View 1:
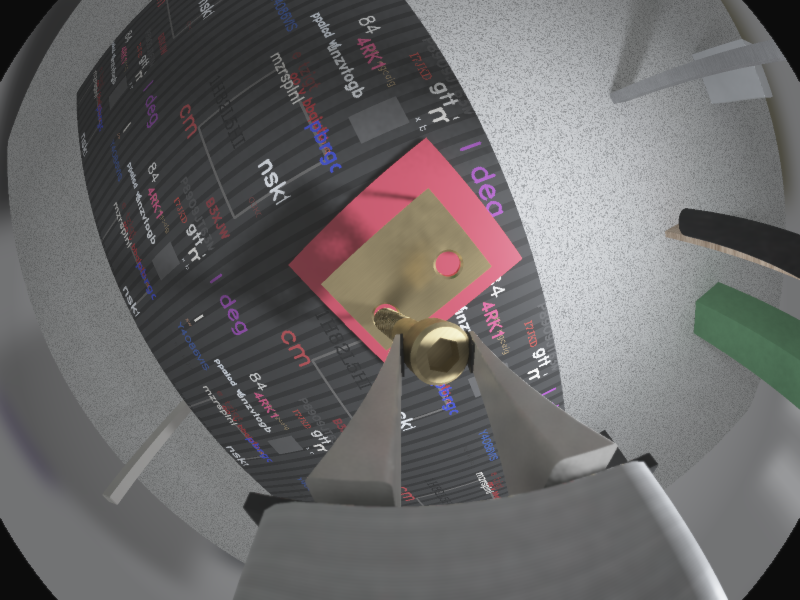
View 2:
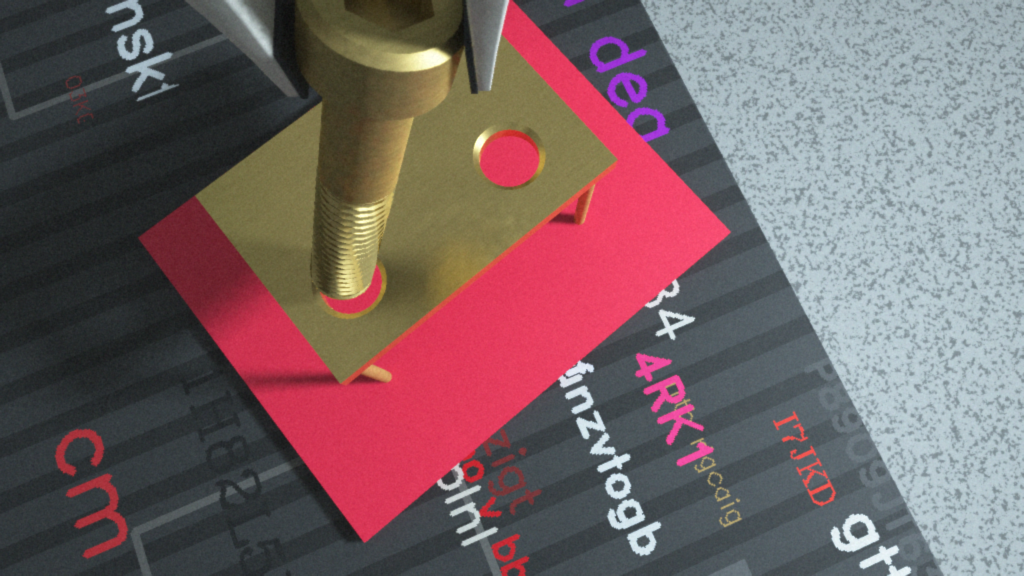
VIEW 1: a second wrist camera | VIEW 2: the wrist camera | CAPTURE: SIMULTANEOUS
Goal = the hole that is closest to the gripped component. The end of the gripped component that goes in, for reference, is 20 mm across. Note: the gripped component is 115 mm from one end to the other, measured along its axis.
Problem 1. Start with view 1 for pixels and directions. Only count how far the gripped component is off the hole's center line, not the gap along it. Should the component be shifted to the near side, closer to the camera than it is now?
No

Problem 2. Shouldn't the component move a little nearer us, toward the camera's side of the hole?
No

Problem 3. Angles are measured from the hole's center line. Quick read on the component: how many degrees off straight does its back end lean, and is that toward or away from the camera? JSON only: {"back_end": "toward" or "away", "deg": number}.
{"back_end": "toward", "deg": 16}

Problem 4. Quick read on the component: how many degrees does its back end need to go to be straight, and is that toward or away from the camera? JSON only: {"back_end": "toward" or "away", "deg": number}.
{"back_end": "away", "deg": 16}

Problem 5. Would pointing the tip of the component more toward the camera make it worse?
No

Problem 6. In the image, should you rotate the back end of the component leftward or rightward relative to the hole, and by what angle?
Leftward, 15°

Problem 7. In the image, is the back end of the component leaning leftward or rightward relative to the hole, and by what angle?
Rightward, 15°
